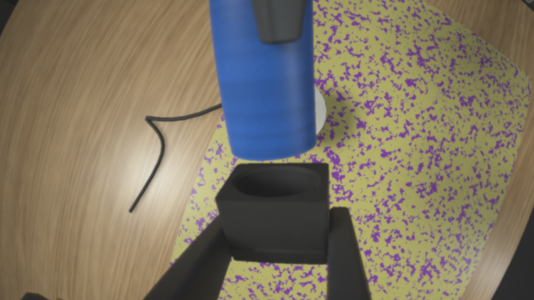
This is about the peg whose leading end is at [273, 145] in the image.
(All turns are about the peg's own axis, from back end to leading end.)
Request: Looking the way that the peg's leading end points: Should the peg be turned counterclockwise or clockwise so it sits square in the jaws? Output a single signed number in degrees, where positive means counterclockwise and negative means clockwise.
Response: 26.1
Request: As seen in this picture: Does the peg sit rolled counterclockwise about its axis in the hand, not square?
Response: no
